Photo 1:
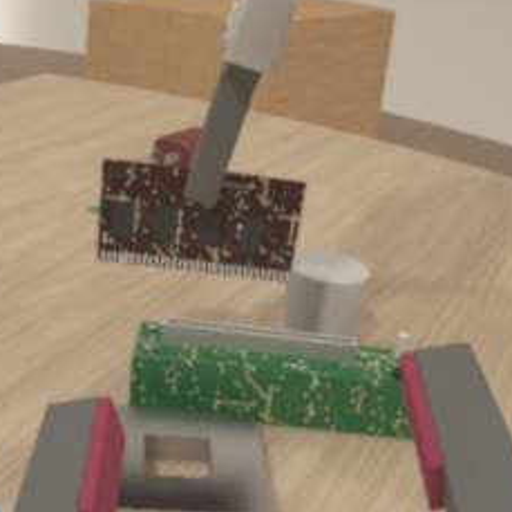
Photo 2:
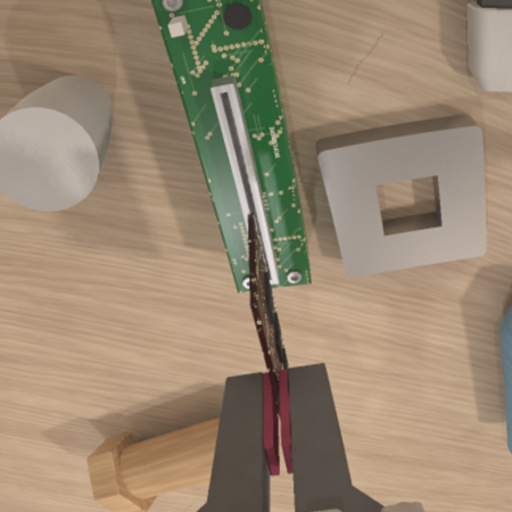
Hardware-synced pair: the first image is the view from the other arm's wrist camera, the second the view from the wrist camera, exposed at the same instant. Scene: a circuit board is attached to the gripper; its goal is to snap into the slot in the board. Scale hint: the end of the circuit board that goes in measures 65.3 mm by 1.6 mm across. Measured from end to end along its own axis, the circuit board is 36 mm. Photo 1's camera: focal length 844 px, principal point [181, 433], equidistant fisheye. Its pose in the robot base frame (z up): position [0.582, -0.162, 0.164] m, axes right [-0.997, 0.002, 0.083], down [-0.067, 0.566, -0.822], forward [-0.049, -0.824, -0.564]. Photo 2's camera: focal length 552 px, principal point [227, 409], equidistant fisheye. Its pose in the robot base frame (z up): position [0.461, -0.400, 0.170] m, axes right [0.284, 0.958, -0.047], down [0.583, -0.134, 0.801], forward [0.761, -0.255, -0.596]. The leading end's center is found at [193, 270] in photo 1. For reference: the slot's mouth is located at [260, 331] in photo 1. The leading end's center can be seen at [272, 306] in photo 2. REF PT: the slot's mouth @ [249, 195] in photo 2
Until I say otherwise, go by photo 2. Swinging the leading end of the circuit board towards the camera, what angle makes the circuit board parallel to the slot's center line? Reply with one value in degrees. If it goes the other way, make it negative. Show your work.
If it were straight, the circuit board would be seen about 43° from end-on
It's seen about 41° from end-on
Its tail end leans 43 - 41 = 2° nearer to the camera, so its leading end points further from the camera
So: +2
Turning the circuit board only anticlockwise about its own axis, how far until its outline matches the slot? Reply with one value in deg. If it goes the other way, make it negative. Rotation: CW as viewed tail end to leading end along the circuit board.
0
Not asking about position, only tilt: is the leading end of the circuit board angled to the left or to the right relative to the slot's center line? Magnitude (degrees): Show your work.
Leading end at [272, 306]
30 mm back along its center line: [277, 385]
If it were straight, that would be at [273, 387]
The difference has a component of 4.0 px to the right
At about 3.95 px/mm, that's 4.0 / 3.95 = 1.0 mm
Its tail end leans asin(1.0 / 30) = 2° that way, so its leading end points to the left
So: 2° left
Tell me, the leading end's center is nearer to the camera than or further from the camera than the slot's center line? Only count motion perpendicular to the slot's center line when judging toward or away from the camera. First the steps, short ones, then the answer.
Photo 2: leading end at [272, 306], slot at [249, 195]
Photo 1: leading end at [193, 270], slot at [260, 331]
Let g be the gap along the axis, d the offset away from photo 2's camera, and s the offset to the right in photo 2
s ≈ 7.0 mm
In photo 2 it looks 31.9 mm out along the axis: 0.52 g + 0.86 d - 0.04 s = 31.9
In photo 1 it looks 17.0 mm out along the axis: 0.89 g + 0.05 d - 0.45 s = 17.0
Solving: g = 21.3 mm, d = 24.6 mm
So: Further
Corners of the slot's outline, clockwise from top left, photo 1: [169, 320], [349, 340], [350, 342], [169, 322]
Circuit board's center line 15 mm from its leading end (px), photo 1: [197, 229]
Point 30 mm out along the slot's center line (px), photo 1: [271, 252]
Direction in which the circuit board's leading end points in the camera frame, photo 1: [-0.10, 0.80, 0.59]
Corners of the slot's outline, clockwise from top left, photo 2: [220, 95], [228, 94], [271, 277], [265, 278]
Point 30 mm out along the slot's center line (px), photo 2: [247, 257]
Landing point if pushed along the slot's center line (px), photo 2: [272, 261]
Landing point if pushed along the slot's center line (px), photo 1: [187, 326]
